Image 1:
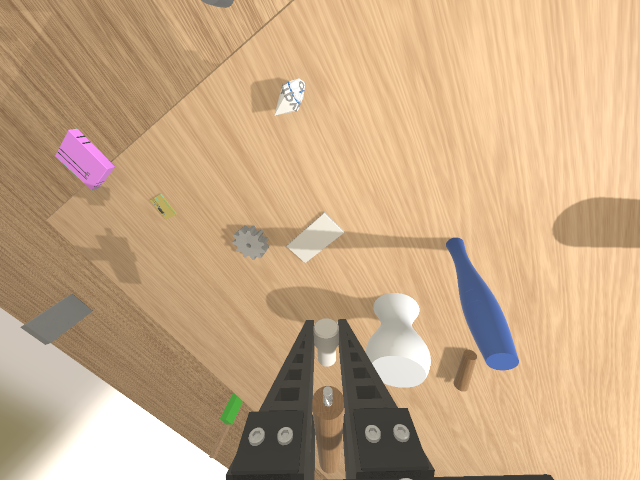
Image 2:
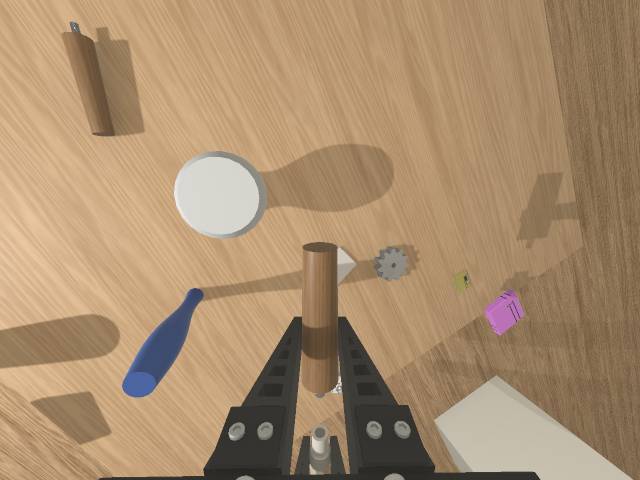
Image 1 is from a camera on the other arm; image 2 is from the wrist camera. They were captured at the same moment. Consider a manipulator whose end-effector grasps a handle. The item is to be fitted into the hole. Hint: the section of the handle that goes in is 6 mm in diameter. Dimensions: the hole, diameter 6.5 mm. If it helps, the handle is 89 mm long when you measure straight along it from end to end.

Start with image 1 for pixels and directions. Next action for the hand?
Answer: It's lined up and straight, so slide it straight in.
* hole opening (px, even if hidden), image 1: [326, 358]
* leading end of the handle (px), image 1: [327, 390]
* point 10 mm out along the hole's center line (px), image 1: [327, 369]
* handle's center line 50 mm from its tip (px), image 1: [328, 433]
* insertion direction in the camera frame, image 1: [-0.02, -0.88, -0.47]
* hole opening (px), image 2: [320, 432]
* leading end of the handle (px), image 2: [320, 394]
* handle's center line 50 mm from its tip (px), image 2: [319, 318]
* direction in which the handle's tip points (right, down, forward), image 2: [0.00, 0.96, 0.28]
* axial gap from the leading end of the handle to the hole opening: 29.8 mm
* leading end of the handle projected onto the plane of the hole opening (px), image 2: [320, 432]
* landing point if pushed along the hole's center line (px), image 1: [326, 358]

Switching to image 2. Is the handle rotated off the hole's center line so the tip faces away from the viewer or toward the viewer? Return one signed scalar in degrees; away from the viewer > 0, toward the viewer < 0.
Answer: 0

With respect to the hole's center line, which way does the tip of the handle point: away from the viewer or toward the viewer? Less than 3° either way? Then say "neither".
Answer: neither
